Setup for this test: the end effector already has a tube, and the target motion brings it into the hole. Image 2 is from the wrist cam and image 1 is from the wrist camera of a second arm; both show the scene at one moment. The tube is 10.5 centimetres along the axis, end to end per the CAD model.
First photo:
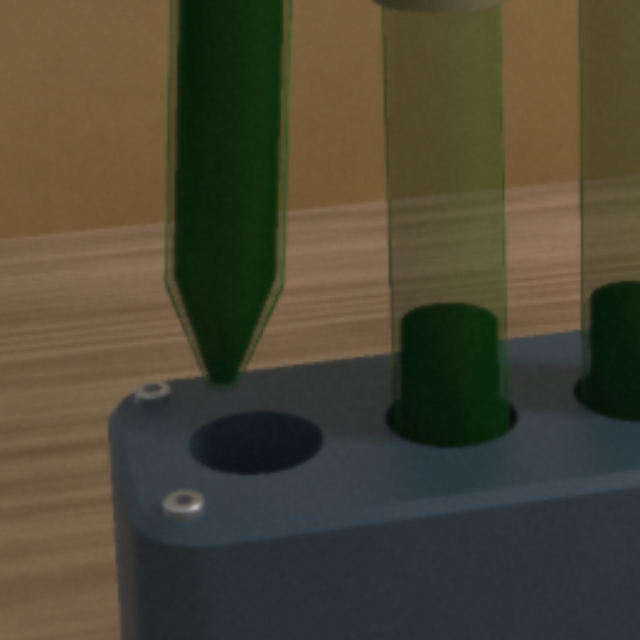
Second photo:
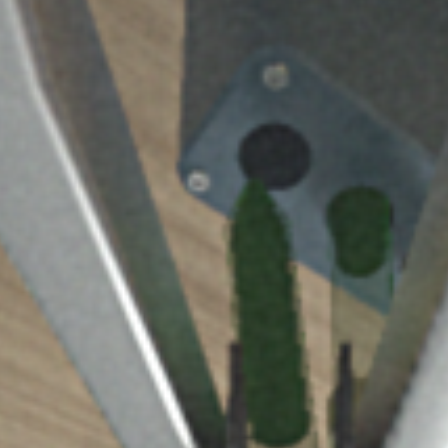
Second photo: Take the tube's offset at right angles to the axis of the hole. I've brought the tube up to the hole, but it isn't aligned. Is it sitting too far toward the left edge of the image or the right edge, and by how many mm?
The left edge, 4.2 mm
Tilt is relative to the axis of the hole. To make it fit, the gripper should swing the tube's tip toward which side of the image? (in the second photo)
Right
